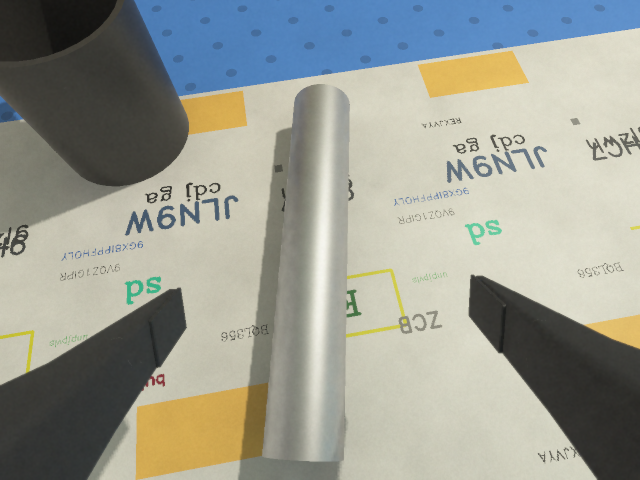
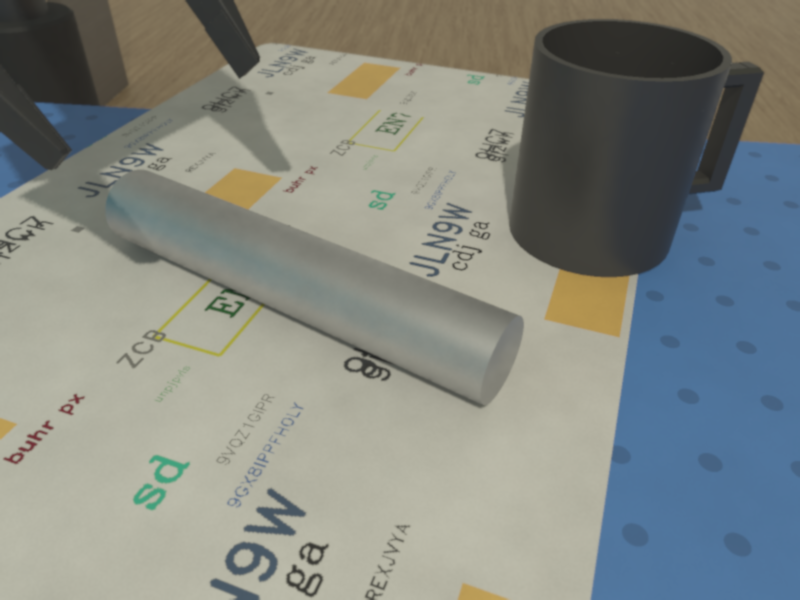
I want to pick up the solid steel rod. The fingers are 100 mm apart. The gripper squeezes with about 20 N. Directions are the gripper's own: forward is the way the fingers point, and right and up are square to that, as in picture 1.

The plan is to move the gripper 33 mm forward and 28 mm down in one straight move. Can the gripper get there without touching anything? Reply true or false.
true
